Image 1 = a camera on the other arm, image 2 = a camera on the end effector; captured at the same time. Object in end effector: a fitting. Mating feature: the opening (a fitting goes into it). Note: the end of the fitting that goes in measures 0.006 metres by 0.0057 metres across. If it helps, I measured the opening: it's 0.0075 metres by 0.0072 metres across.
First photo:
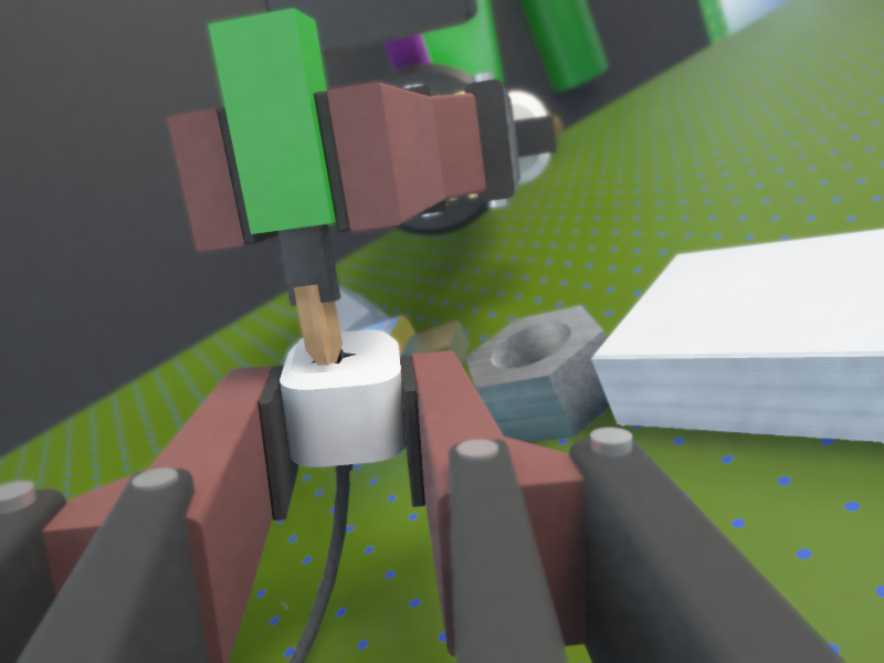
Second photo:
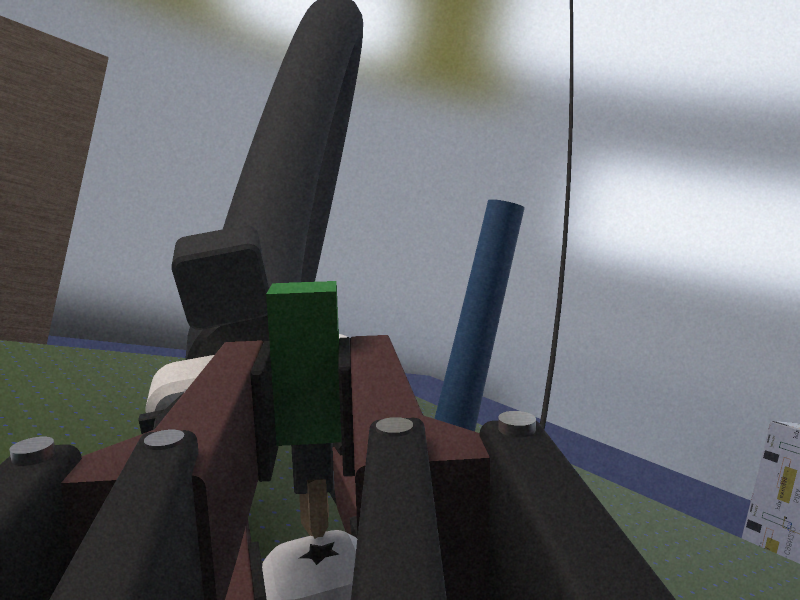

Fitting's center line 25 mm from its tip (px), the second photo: (310, 423)
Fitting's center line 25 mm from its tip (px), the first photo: (299, 211)
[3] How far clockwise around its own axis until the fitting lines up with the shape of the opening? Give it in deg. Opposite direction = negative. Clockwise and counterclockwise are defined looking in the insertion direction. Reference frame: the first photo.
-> -12
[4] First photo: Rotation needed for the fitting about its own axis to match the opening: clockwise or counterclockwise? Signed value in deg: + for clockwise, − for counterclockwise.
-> -12
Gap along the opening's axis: 0.8 mm
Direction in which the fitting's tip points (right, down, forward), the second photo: [0.03, 0.98, 0.21]
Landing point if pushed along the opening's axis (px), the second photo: (317, 538)
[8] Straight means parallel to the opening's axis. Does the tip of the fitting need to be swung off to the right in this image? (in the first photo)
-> No.
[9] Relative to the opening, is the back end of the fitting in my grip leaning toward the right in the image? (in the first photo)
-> No
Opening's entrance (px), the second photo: (319, 552)
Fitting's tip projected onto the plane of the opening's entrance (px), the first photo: (327, 367)
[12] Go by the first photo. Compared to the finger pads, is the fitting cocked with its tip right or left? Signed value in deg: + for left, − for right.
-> 0
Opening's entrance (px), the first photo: (332, 356)
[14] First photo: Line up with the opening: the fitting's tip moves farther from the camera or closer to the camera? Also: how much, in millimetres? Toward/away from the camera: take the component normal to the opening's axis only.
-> 5.4 mm farther
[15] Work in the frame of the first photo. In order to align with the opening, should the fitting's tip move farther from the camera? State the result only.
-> Yes
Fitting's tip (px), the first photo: (327, 363)
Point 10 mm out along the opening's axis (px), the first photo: (326, 300)
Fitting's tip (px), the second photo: (317, 535)
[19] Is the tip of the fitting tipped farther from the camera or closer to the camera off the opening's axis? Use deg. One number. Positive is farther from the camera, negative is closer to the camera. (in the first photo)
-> -5
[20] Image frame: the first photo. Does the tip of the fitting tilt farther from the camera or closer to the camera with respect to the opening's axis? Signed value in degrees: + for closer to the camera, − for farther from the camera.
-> +5
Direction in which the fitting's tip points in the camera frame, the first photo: [0.14, 0.96, 0.24]
